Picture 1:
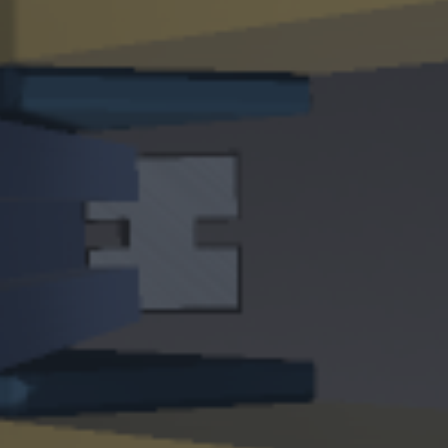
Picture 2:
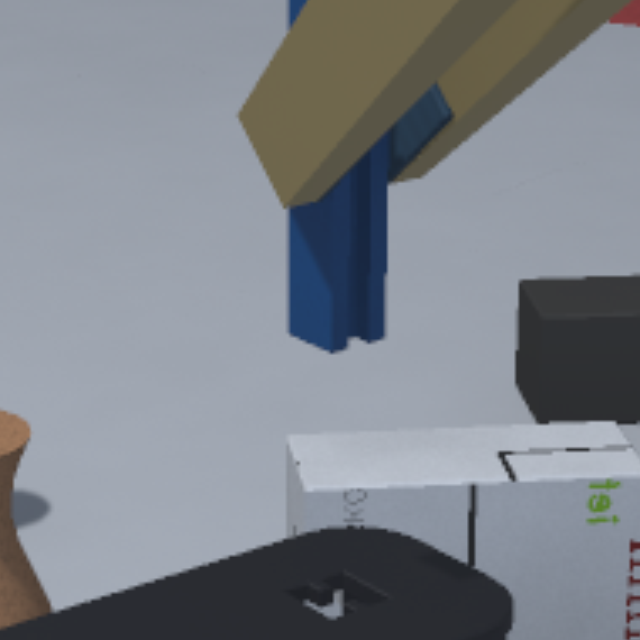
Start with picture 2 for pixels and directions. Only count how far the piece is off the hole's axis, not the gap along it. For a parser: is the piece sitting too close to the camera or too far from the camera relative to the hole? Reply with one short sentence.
It is too far from the camera.
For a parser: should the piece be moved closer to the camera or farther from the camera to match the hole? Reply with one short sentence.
It should be moved closer to the camera.
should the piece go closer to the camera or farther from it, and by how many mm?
closer to the camera, 0.6 mm
